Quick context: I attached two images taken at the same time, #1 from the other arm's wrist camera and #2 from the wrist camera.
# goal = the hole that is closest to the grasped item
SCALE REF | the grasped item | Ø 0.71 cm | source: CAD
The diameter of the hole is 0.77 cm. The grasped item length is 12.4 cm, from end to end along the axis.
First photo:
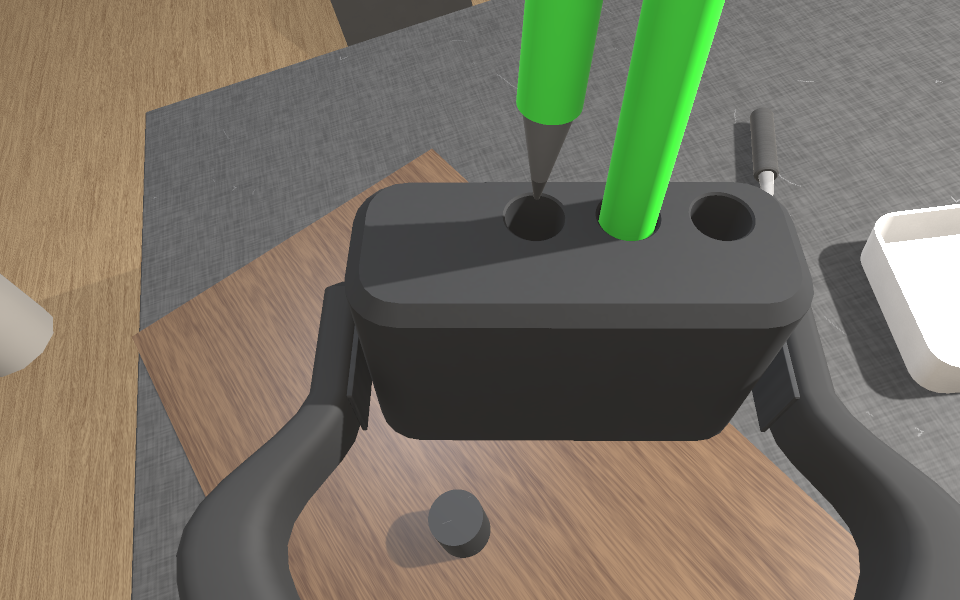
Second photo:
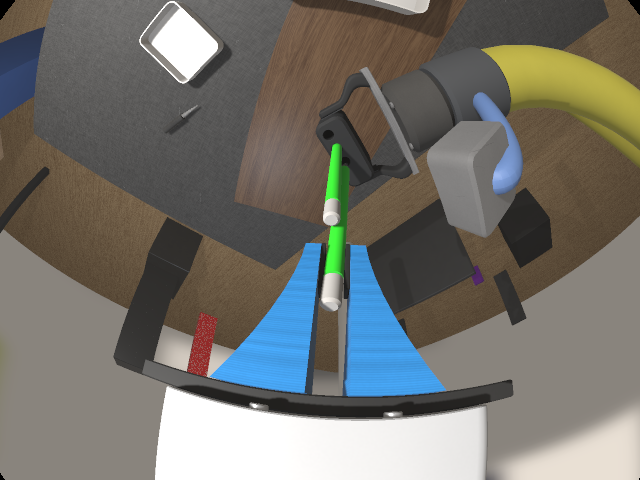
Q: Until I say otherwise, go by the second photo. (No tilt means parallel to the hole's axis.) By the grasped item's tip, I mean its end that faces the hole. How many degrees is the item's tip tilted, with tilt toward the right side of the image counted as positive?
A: 2°
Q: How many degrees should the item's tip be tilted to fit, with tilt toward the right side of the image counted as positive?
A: -2°
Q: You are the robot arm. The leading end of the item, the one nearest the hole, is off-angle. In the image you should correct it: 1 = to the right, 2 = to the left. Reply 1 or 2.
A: 2
